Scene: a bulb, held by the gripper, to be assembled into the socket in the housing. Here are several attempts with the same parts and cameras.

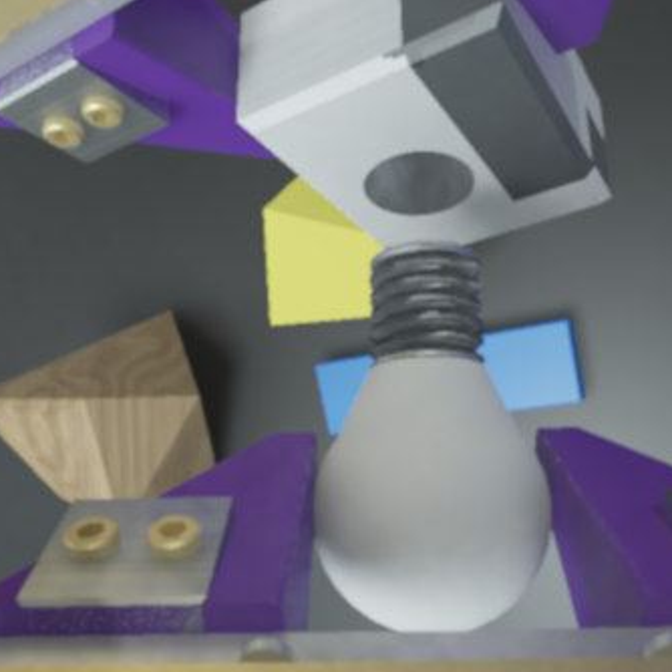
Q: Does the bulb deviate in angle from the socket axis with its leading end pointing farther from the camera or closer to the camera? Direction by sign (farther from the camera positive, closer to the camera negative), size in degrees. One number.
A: -7
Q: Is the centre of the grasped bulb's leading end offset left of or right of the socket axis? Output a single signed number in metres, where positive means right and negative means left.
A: 0.0003
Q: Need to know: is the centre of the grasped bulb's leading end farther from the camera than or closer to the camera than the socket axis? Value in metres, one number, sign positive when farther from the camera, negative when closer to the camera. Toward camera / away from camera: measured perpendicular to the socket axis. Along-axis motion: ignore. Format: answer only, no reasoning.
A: -0.0062
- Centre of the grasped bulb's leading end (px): (424, 261)
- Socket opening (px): (418, 185)

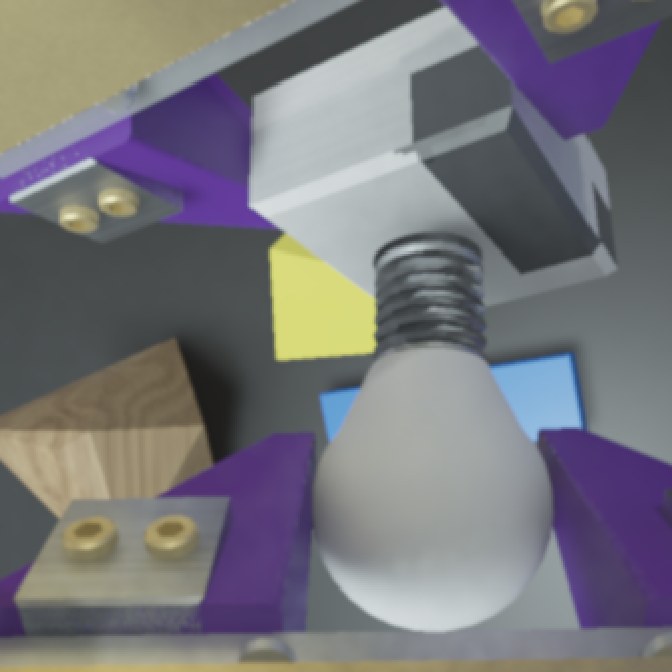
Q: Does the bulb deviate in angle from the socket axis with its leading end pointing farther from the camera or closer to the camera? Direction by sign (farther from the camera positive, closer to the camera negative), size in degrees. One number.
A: 1
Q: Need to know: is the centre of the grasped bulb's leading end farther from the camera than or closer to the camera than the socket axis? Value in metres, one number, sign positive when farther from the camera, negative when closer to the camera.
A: -0.0084
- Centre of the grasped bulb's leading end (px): (428, 267)
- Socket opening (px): (427, 261)

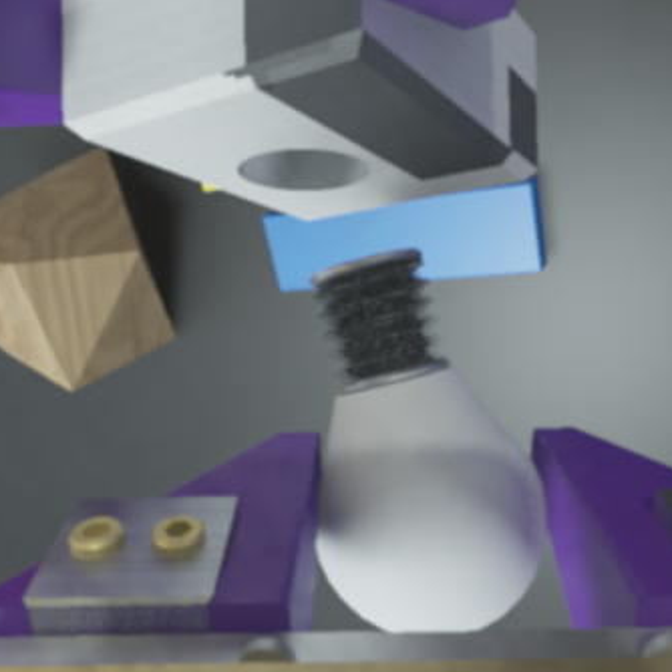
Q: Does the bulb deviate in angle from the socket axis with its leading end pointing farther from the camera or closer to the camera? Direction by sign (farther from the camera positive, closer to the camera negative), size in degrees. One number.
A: -4
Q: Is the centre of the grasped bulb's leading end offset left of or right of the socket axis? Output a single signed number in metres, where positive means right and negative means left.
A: 0.0081
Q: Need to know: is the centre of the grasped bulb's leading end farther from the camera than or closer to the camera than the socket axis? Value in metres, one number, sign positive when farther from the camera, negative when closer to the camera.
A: 0.0027
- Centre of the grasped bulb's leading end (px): (364, 263)
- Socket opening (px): (304, 171)

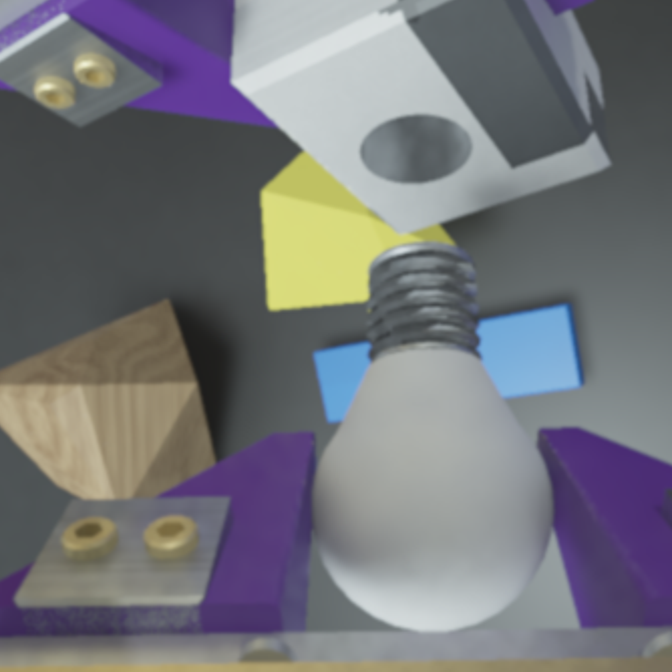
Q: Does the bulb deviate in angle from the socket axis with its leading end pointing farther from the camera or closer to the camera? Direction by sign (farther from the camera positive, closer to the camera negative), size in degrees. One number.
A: 0
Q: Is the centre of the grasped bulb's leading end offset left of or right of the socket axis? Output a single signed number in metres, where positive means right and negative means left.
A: 0.0000
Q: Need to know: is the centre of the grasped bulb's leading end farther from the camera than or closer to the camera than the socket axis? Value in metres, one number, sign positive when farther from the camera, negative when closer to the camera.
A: 0.0000
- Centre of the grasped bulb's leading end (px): (420, 267)
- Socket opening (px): (415, 151)

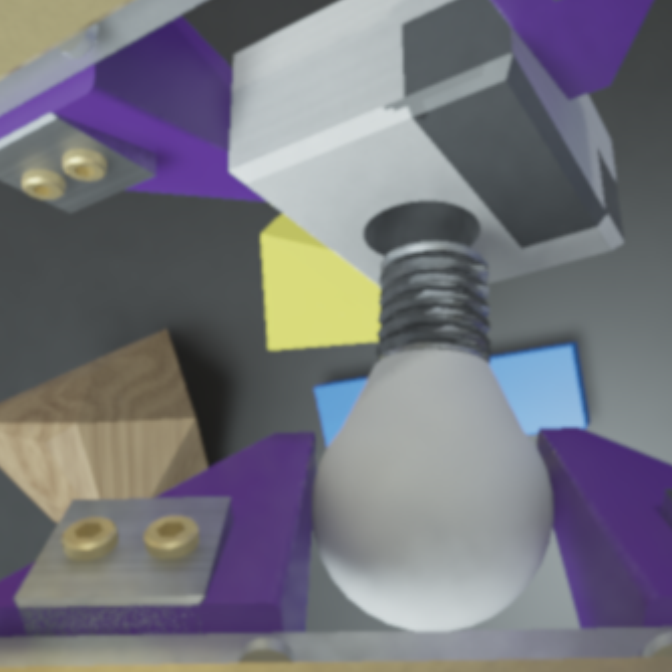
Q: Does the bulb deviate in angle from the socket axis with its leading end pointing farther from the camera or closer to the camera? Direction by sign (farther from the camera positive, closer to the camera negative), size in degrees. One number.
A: -1
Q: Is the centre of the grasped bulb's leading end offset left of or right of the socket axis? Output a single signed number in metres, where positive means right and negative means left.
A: 0.0017
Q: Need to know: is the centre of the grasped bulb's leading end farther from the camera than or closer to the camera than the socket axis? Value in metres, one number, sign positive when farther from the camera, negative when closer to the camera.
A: 0.0003
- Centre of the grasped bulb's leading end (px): (433, 266)
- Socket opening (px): (421, 233)

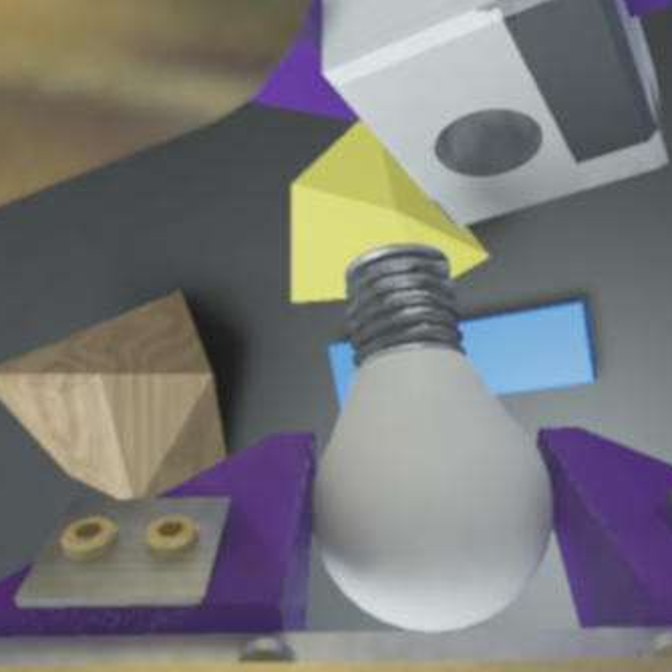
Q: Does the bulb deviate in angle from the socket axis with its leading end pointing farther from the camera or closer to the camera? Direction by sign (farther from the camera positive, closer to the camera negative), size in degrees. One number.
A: -1
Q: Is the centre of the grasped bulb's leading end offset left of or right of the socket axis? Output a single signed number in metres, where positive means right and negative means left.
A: -0.0156
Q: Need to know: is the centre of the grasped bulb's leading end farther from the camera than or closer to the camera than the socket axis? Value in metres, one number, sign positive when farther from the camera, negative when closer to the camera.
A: -0.0063
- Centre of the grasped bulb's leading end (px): (396, 268)
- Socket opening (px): (488, 144)

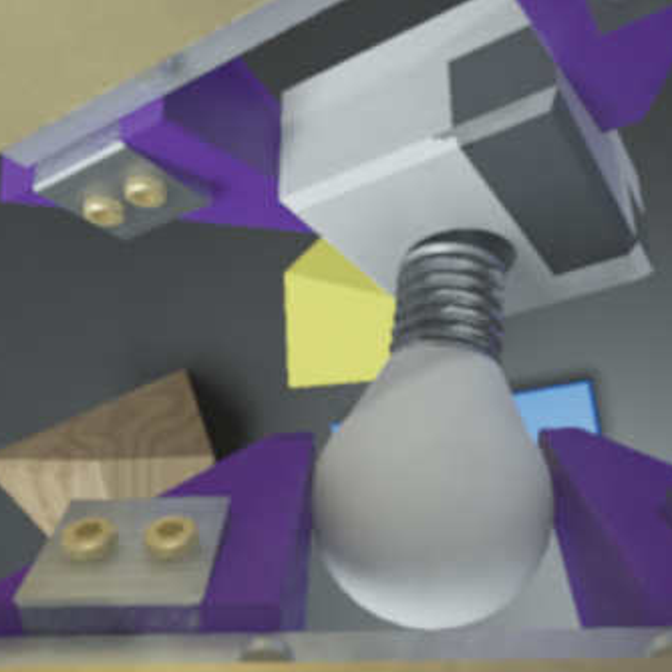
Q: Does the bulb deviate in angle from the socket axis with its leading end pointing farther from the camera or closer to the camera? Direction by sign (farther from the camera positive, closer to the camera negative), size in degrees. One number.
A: 0
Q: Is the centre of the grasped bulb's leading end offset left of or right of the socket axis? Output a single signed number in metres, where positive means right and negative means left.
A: -0.0013
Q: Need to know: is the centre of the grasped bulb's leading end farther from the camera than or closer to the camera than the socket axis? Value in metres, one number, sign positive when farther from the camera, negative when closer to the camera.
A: -0.0040
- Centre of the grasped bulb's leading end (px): (451, 270)
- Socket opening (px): (459, 261)
